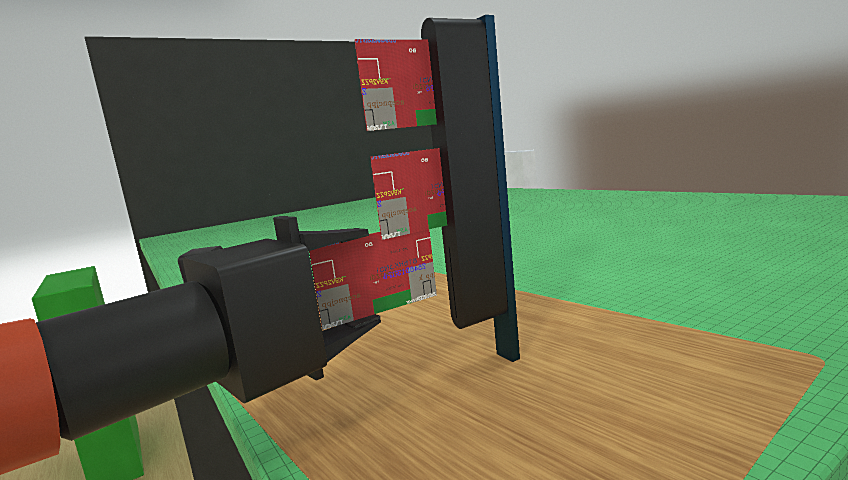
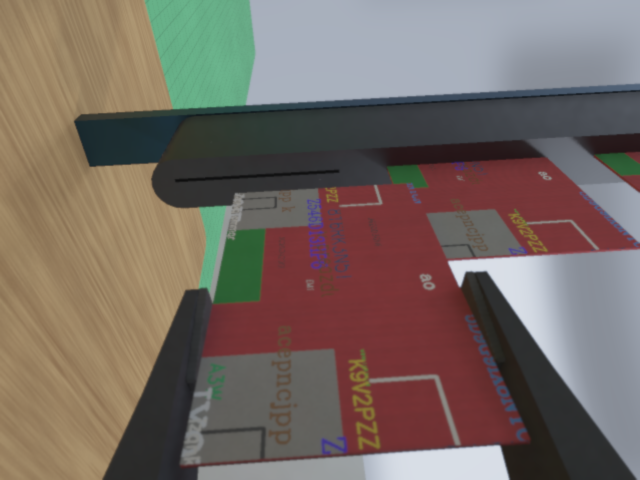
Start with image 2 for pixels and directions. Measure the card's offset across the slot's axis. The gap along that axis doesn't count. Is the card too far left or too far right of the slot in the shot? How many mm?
Right, 21 mm
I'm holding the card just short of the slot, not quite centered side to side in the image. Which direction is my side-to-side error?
Rightward.
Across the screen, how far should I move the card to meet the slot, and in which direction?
21 mm to the left
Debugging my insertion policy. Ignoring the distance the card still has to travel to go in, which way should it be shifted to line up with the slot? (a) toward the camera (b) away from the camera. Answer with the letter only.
b
